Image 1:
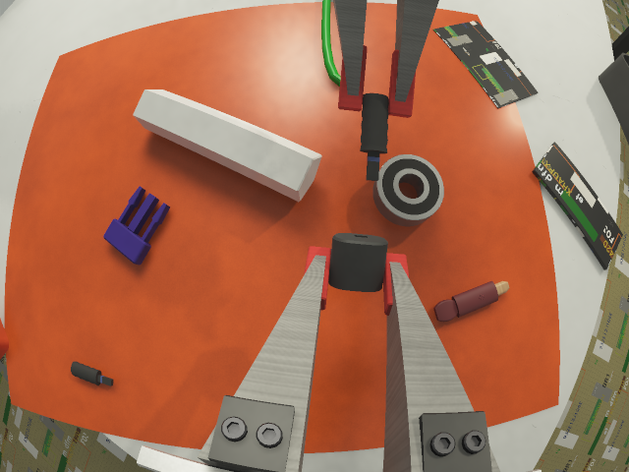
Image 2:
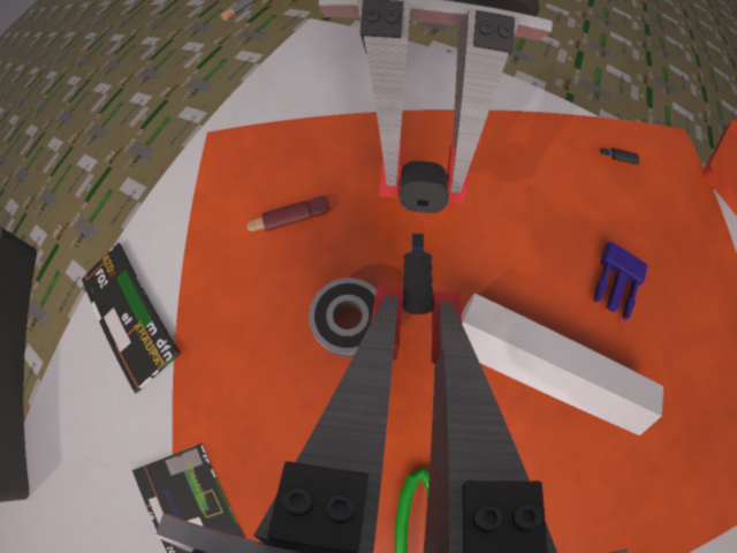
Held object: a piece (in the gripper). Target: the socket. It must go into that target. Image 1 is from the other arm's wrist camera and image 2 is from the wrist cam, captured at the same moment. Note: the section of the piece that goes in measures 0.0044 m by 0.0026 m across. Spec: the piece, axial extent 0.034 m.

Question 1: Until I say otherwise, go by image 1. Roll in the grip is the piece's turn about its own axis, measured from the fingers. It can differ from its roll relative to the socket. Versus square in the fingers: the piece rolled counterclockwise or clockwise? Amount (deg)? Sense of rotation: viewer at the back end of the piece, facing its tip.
Unclear from this view: probably between 5° clockwise and 28° counterclockwise. I'd look again from closer, or from another side.
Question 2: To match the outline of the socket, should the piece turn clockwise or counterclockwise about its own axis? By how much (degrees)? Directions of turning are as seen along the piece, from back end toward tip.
Unclear from this view: somewhere between 27° clockwise and 6° counterclockwise. A closer look or another angle would help.
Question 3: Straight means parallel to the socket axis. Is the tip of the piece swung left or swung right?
It's swung right.
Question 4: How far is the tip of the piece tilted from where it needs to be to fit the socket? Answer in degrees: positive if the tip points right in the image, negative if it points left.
+2°
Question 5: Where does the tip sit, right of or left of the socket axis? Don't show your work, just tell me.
right
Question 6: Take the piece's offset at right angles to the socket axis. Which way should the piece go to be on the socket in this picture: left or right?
left
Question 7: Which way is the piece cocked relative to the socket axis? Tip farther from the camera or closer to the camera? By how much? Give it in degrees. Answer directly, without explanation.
6° closer
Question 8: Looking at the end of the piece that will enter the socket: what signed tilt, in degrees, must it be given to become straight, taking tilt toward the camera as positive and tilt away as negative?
-6°
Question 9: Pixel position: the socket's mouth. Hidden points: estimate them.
[360, 236]
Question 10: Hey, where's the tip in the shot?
[372, 180]
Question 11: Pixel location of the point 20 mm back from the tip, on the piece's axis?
[374, 128]
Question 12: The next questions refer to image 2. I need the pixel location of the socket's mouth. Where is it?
[422, 203]
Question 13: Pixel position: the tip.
[417, 235]
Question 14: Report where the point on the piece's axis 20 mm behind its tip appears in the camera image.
[417, 277]
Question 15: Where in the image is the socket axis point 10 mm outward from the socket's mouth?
[423, 217]
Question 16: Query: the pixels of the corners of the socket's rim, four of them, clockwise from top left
[417, 199], [429, 200], [428, 206], [416, 205]
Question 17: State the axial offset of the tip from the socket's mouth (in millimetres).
21.7
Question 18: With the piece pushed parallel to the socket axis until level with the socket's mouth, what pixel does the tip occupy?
[417, 202]
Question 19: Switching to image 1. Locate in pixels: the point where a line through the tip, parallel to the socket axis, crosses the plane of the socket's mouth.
[366, 236]
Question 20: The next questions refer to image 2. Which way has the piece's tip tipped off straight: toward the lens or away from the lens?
Toward the lens, by 7°.
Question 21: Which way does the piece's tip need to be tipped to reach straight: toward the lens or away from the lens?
Away from the lens, by 7°.
